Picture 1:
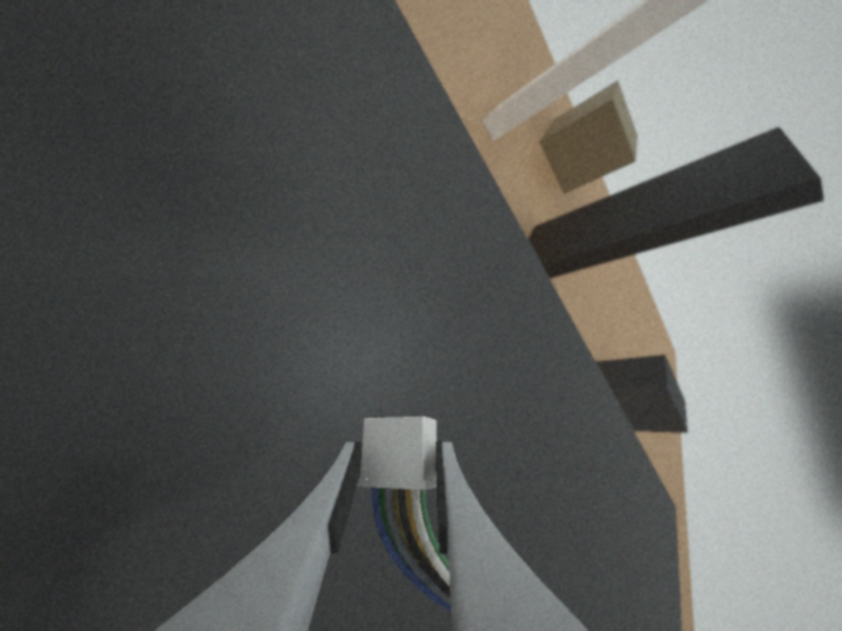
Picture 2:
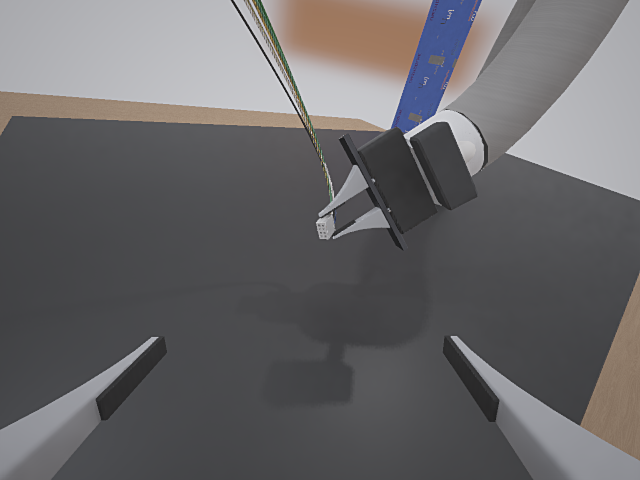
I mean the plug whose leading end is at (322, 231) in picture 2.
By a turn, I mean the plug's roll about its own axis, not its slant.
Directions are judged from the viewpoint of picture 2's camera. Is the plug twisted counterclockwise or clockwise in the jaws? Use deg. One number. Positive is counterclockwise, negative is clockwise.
-21

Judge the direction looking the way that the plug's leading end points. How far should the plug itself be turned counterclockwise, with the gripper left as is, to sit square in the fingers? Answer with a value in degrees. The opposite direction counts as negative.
-21

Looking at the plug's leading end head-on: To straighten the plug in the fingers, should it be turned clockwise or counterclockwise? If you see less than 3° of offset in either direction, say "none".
counterclockwise

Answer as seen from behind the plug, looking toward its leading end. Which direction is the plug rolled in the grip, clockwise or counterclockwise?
counterclockwise
